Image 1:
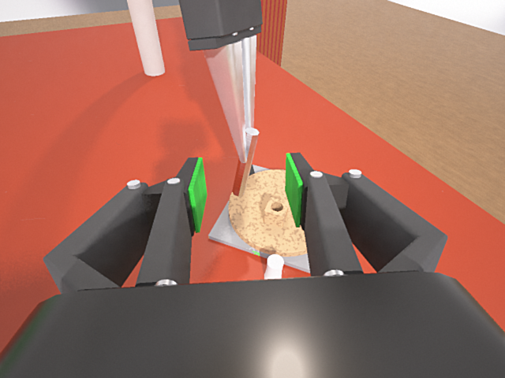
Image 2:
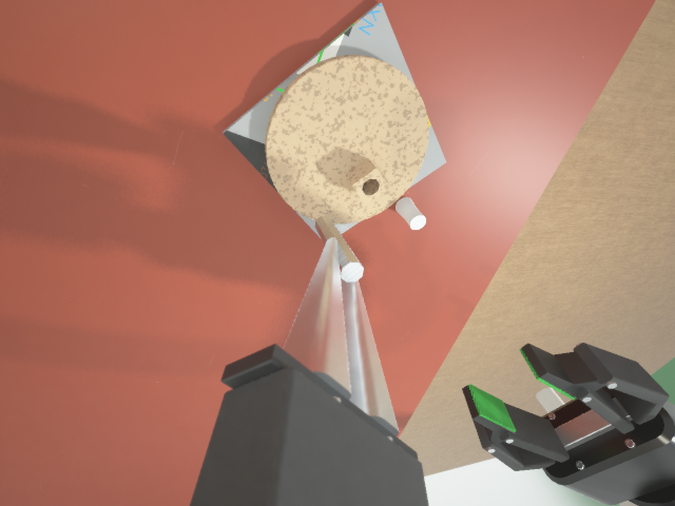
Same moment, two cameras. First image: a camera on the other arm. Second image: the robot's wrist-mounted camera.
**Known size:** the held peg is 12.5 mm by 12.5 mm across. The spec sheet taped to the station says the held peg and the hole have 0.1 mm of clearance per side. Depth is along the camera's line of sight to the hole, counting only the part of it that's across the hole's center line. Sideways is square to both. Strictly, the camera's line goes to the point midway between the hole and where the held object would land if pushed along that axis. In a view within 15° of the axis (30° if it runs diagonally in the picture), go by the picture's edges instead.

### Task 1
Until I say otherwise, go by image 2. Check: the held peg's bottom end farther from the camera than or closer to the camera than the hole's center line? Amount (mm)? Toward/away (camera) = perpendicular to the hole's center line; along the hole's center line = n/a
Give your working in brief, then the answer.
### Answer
Image 2: tip at [323, 223], hole at [370, 187]
Image 1: tip at [238, 192], hole at [277, 206]
Let g be the gap along the axis, d the offset away from image 2's camera, and s the offset to the right in image 2
s ≈ -43.2 mm
In image 2 it looks 0.7 mm out along the axis: 0.55 g + 0.82 d + 0.14 s = 0.7
In image 1 it looks 8.6 mm out along the axis: 0.65 g - 0.72 d - 0.24 s = 8.6
Solving: g = 3.7 mm, d = 5.8 mm
Answer: farther, 5.8 mm
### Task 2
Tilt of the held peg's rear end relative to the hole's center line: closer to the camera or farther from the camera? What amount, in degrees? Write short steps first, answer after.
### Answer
If it were straight, the held peg would be seen about 35° from end-on
It's seen about 24° from end-on
Its rear end leans 35 - 24 = 11° closer to the camera, so its tip points farther from the camera
Answer: closer, 11°
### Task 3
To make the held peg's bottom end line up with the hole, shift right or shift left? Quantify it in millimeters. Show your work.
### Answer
Tip at [323, 223], hole at [370, 187]
Gap along the axis ≈ 3.7 mm
Pushed straight in, it lands at [322, 221]
Its miss has a component of 58.7 px left
Scale that way ≈ 1.36 px/mm
Offset = 58.7 / 1.36 = 43.2 mm
Answer: right, 43.2 mm
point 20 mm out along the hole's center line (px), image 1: [279, 193]
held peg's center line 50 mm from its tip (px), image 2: [340, 253]
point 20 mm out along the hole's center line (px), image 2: [380, 200]
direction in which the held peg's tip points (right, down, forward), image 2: [-0.25, -0.44, 0.86]
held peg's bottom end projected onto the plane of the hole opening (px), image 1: [238, 195]
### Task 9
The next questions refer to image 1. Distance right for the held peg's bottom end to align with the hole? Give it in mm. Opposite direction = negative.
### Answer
41.6
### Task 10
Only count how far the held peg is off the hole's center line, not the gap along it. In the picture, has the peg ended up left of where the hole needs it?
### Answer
Yes
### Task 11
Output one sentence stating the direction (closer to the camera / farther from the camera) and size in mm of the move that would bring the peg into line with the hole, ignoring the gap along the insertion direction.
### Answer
Move it 12.9 mm closer to the camera.
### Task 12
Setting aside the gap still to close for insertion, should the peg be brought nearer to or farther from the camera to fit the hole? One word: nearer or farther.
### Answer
nearer
